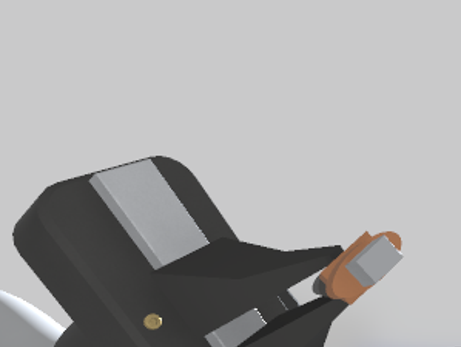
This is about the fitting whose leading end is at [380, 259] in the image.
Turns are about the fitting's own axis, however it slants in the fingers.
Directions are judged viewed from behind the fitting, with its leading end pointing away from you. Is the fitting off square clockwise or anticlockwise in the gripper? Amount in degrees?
10° clockwise
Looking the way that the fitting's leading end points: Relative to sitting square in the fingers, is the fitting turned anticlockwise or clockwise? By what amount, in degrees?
10° clockwise
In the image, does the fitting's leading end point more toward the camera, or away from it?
Toward
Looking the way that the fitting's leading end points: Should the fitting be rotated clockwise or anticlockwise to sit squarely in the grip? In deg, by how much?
10° anticlockwise
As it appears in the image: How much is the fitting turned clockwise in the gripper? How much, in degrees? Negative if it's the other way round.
-10
